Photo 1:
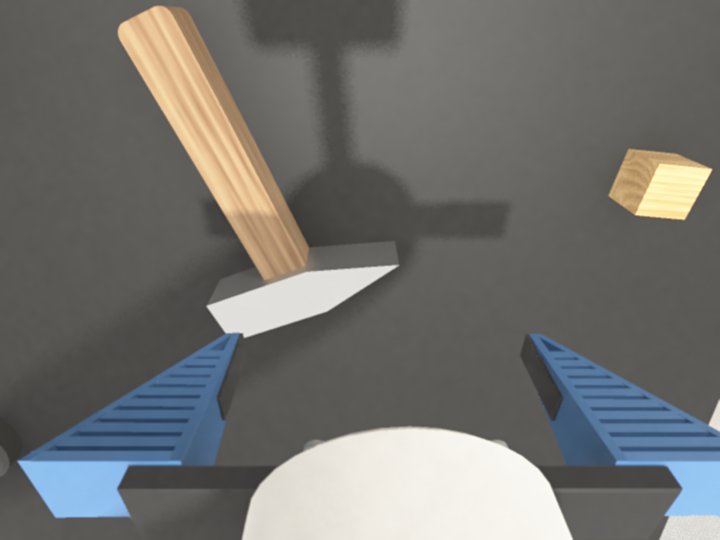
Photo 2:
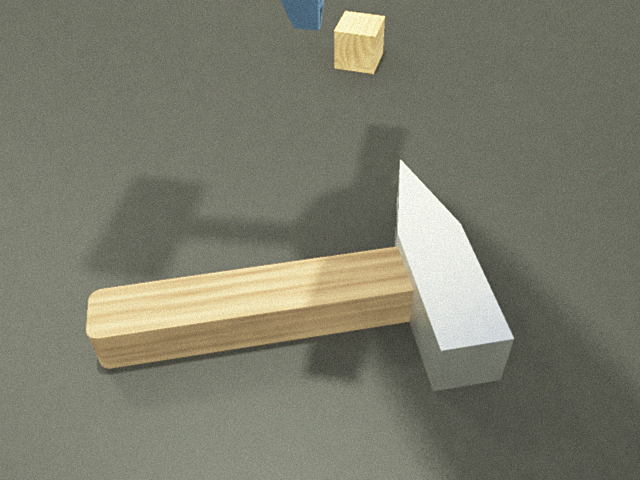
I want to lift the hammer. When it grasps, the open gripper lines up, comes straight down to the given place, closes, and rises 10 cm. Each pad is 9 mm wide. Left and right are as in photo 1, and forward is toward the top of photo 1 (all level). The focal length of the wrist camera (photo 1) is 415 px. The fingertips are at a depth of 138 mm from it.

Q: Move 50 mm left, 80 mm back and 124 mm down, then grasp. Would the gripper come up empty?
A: Yes

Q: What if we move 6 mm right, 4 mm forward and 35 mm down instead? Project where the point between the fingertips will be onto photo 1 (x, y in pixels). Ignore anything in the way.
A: [394, 277]

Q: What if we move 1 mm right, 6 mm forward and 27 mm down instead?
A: [384, 284]

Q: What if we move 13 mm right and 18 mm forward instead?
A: [429, 298]
